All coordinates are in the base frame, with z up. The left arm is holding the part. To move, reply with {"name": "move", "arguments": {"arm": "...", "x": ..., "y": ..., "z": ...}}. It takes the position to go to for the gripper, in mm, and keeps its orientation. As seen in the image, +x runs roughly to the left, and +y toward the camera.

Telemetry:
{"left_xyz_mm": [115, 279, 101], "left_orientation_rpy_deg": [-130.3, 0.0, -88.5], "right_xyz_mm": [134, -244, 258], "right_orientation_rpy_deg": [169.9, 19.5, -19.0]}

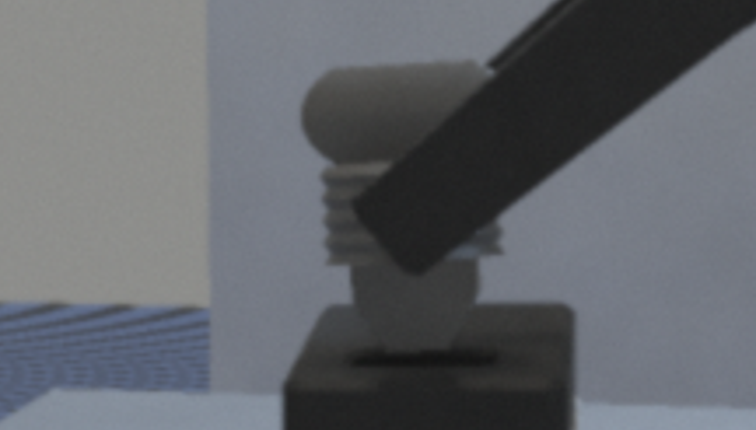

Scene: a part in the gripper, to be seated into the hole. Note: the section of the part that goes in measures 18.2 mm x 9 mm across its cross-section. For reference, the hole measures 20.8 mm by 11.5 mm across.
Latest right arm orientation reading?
[169.9, 19.5, -19.0]

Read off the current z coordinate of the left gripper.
101 mm
